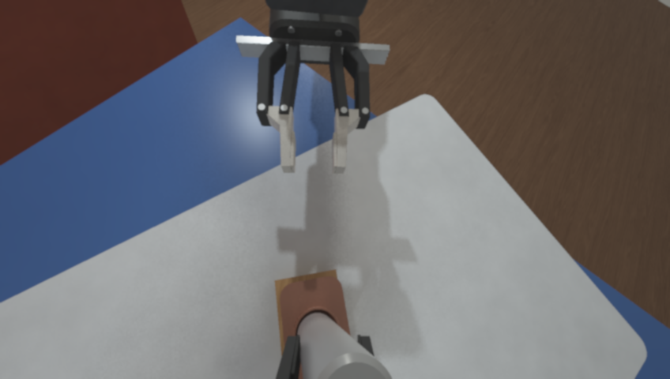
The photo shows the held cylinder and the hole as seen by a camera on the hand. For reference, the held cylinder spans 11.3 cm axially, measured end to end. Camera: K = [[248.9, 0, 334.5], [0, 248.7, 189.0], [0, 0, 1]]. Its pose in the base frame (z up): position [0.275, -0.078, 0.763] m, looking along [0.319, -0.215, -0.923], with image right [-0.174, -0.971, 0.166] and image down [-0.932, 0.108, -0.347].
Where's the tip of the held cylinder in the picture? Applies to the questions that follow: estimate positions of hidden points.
[316, 333]

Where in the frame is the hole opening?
[317, 333]

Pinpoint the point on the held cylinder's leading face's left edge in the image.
[300, 334]

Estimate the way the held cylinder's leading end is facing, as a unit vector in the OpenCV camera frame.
[-0.17, 0.35, 0.92]

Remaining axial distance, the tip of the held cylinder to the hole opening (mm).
Can't tell exactly from nearly end-on: probably 4 to 26 mm. A side view would help.

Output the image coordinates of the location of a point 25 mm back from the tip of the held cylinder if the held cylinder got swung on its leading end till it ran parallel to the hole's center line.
[320, 341]

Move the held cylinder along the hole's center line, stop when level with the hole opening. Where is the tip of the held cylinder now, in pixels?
[314, 330]

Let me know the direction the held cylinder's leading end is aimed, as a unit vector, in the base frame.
[0.00, 0.00, -1.00]

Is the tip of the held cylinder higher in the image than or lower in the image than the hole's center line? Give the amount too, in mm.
higher, 1.9 mm

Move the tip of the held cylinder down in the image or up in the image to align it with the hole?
down

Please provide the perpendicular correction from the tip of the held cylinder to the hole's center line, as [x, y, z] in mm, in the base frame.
[-2.2, -1.6, 0.0]

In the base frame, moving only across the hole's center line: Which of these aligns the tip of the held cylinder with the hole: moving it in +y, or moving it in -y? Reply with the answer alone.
-y

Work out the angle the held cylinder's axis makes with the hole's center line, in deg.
0°

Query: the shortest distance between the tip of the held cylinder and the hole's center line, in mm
2.7 mm
